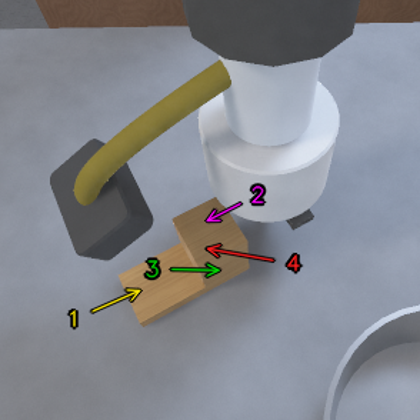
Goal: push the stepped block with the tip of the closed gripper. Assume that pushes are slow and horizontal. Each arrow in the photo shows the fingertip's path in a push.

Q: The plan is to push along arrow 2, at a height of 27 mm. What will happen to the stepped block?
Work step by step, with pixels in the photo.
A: The push goes from [240, 203] to [207, 220].
In the photo, it goes mostly left.
The center of mass is at [200, 254].
The push's line passes above the center of mass.
Pushing left, above the center of mass, turns it counterclockwise.
Answer: It slides, and turns counterclockwise by about 10° (seen from above).
